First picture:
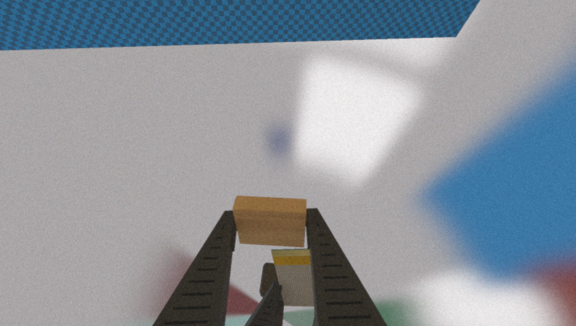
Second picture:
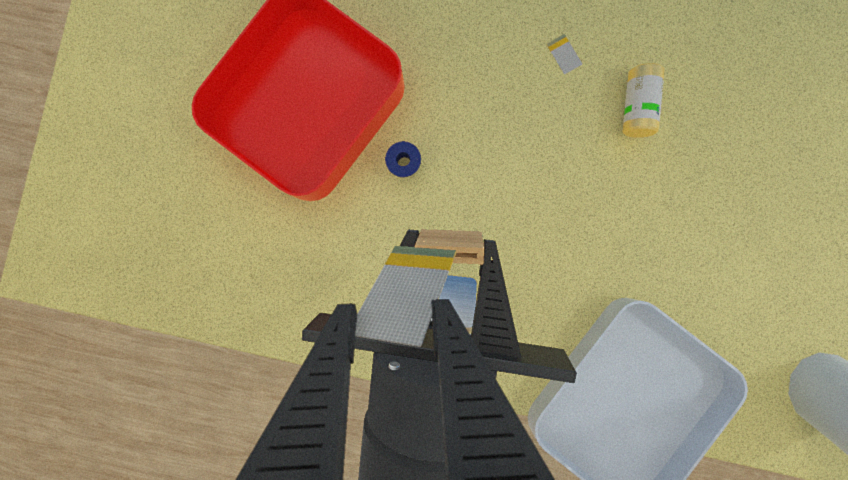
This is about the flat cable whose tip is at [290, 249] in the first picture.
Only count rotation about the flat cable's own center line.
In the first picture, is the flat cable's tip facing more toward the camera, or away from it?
toward

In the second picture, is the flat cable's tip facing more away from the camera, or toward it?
away

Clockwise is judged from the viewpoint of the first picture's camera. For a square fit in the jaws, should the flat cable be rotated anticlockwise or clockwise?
anticlockwise

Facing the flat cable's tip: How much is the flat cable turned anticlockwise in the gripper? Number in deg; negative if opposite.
-10
